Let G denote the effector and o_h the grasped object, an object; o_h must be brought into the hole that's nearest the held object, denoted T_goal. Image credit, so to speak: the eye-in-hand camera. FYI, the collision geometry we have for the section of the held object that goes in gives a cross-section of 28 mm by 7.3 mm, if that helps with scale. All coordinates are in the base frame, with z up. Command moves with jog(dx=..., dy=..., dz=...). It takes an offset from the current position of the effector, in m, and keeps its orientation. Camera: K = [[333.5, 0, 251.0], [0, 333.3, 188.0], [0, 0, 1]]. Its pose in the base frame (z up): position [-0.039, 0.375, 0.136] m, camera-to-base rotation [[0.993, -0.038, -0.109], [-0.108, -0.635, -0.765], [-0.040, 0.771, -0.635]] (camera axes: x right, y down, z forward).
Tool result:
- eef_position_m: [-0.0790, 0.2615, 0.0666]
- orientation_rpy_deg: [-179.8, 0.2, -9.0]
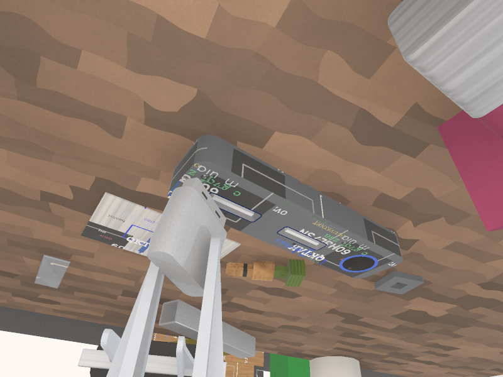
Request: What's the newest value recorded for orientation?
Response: [-179.8, 0.2, -9.0]
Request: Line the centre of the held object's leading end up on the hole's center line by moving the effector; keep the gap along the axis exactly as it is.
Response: jog(dx=0.0104, dy=-0.0094, dz=0.0000)
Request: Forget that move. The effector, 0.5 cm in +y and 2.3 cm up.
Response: jog(dx=0.0000, dy=0.0050, dz=0.0230)
